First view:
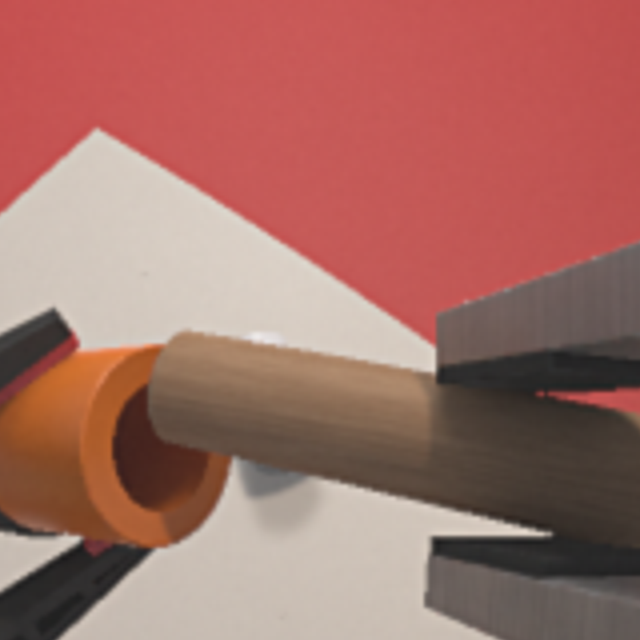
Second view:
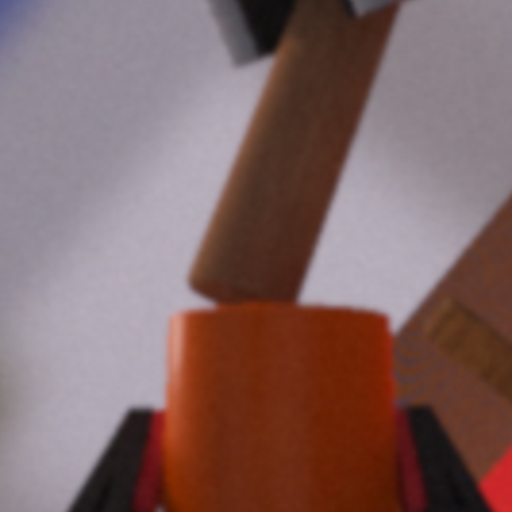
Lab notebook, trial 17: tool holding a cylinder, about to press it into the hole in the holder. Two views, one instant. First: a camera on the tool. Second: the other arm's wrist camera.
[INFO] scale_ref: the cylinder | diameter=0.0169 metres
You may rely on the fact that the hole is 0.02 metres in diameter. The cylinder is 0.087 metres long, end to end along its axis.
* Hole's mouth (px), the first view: (163, 446)
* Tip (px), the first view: (176, 385)
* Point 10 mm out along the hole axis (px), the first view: (209, 448)
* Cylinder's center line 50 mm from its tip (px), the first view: (504, 454)
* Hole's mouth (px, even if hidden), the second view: (280, 317)
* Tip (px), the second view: (237, 304)
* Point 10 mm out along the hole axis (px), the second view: (280, 247)
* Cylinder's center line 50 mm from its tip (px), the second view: (340, 27)
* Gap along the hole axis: 2.8 mm
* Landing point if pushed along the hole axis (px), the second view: (237, 323)
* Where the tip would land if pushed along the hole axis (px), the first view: (163, 386)

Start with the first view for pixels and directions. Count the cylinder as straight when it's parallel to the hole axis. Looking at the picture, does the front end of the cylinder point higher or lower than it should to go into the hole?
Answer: higher

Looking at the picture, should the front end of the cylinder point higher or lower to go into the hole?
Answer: lower

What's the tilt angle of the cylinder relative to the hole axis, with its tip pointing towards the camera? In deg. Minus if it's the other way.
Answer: 17

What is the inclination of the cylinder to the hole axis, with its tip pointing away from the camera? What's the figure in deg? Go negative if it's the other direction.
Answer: -17

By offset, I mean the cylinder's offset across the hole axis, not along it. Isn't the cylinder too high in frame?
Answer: Yes

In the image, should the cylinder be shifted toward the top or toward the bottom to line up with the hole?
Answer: Toward the bottom
